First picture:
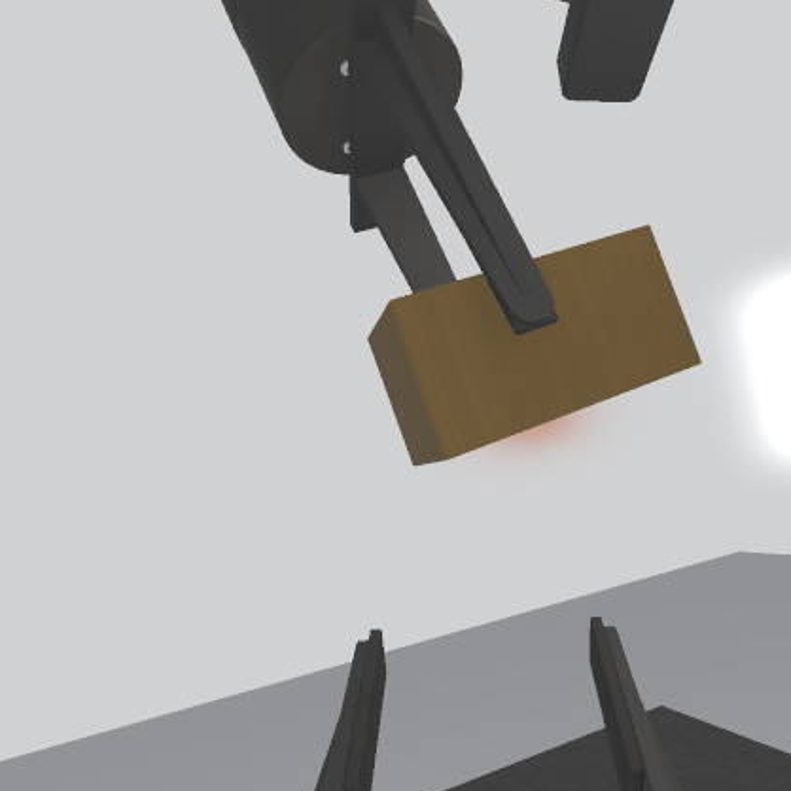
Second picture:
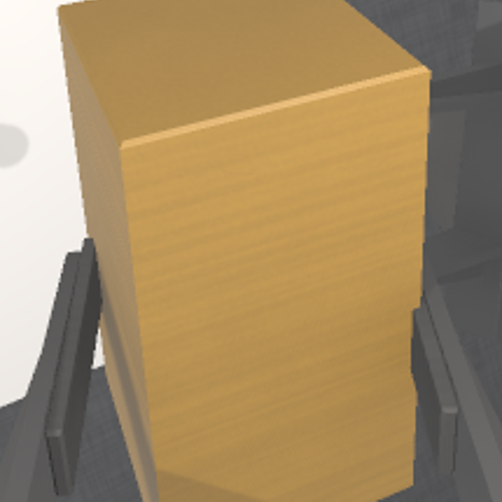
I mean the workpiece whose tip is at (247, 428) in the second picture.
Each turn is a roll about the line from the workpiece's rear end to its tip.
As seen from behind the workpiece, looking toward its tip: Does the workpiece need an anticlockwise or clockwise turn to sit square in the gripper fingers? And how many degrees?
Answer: 19 degrees clockwise
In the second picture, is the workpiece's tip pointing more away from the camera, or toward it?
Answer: away
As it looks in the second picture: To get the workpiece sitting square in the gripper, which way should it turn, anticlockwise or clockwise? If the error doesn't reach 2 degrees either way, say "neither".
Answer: clockwise
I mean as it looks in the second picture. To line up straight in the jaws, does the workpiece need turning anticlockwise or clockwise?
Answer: clockwise
